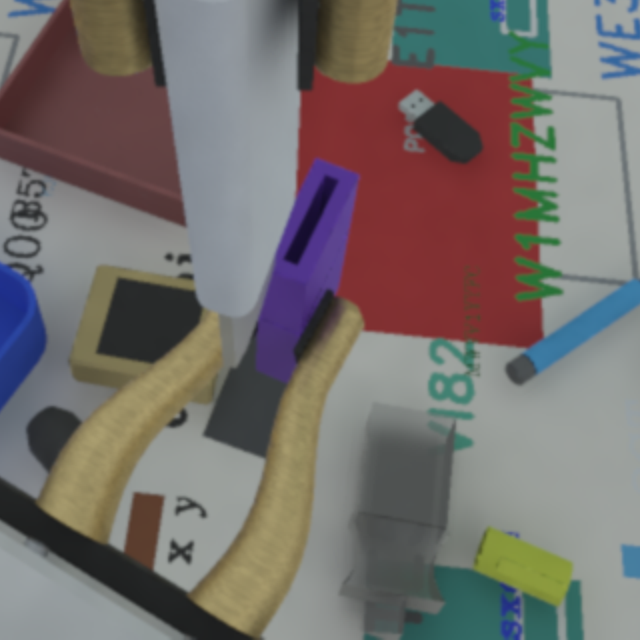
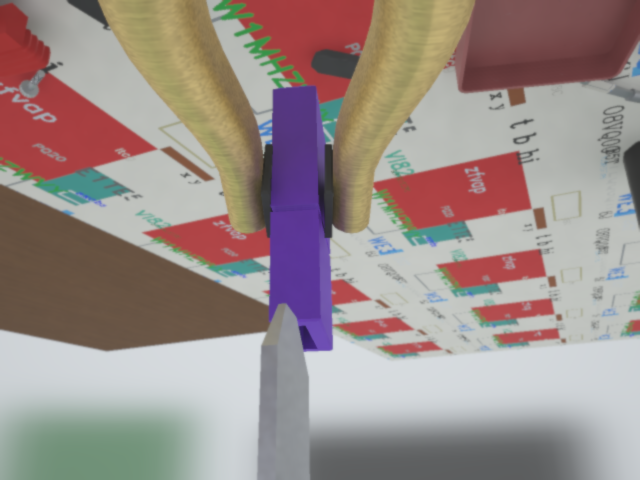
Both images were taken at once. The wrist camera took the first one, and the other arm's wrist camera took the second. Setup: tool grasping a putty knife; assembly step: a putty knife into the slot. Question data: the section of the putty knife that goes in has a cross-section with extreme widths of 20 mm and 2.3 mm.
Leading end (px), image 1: [250, 330]
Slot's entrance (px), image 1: [311, 218]
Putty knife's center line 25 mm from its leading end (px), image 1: [248, 273]
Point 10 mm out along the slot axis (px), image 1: [315, 192]
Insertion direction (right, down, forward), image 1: [-0.04, 0.54, 0.84]
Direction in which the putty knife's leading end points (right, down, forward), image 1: [-0.02, 0.50, 0.87]
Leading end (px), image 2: [287, 311]
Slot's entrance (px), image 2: [304, 338]
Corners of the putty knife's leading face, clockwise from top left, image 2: [278, 303], [286, 303], [296, 317], [289, 318]
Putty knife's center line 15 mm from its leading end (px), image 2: [287, 412]
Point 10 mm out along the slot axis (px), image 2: [304, 390]
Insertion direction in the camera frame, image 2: [-0.02, -0.92, 0.39]
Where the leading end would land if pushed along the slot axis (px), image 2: [287, 300]
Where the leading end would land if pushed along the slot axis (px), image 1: [249, 334]
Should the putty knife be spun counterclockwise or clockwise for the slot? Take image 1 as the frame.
Clockwise
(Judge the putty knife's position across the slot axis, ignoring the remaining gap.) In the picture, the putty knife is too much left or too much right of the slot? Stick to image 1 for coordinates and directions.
Too much left
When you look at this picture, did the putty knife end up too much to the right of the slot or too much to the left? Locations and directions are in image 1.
left
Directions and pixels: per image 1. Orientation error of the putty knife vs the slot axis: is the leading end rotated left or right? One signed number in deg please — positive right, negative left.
1
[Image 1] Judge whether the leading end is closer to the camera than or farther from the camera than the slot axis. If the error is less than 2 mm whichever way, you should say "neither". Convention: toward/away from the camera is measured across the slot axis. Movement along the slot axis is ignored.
Closer
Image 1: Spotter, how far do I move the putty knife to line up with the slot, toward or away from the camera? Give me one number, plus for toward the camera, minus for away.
-25.0 mm
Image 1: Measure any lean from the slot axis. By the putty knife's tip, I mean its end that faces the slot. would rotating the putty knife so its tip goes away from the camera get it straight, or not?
no
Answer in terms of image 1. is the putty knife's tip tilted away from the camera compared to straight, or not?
yes
